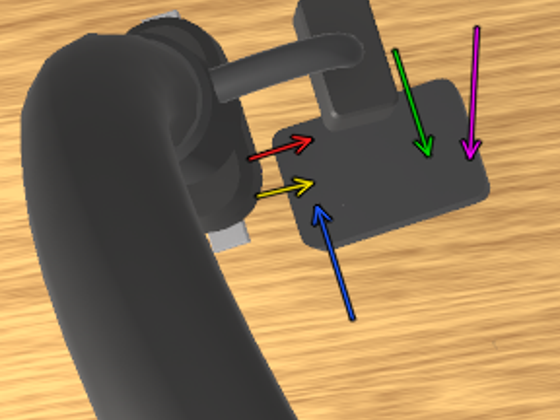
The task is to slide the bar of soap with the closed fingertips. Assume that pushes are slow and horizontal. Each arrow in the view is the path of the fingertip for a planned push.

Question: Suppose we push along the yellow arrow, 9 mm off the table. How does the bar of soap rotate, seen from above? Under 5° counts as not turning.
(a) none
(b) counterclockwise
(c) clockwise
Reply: a
